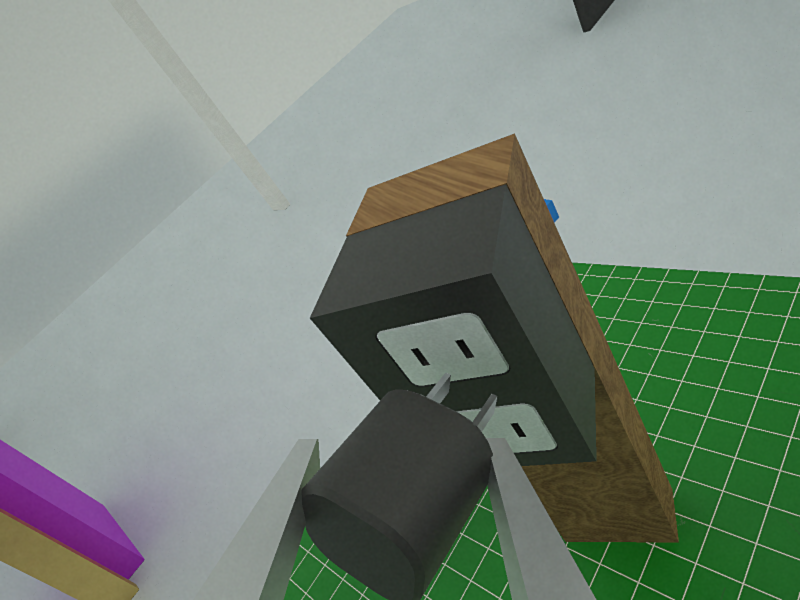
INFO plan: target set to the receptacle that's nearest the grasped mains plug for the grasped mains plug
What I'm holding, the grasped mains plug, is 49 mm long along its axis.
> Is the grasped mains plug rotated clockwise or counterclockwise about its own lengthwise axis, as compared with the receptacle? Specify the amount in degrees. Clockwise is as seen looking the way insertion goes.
Clockwise, 28°
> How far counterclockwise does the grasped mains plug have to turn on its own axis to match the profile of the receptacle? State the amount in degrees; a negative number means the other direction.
28
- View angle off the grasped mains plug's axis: 50°
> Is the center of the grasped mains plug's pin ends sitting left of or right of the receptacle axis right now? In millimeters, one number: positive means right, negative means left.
8.7
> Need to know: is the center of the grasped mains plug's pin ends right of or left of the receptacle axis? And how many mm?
Right, 8.7 mm
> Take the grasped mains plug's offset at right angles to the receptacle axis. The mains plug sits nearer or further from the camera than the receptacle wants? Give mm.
Further, 5.0 mm.
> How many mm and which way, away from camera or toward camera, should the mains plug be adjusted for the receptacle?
5.0 mm toward the camera.
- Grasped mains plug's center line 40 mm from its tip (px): (381, 515)
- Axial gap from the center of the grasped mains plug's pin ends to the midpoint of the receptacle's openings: 6.3 mm
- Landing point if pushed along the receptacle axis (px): (473, 372)
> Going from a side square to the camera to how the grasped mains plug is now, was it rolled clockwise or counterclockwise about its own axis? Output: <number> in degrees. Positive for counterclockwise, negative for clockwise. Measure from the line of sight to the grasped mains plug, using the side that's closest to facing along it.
18
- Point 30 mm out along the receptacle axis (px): (418, 459)
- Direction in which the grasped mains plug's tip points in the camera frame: [0.54, -0.50, 0.67]
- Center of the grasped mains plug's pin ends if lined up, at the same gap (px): (437, 372)
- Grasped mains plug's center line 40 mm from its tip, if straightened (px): (443, 553)
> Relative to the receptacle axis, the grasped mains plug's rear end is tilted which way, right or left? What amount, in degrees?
Left, 20°
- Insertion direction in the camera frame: [0.22, -0.69, 0.69]
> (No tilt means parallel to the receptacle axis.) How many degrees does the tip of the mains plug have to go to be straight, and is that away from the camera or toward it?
7°, toward the camera
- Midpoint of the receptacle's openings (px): (442, 353)
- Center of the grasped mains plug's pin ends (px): (470, 391)
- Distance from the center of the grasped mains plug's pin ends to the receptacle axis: 10.1 mm
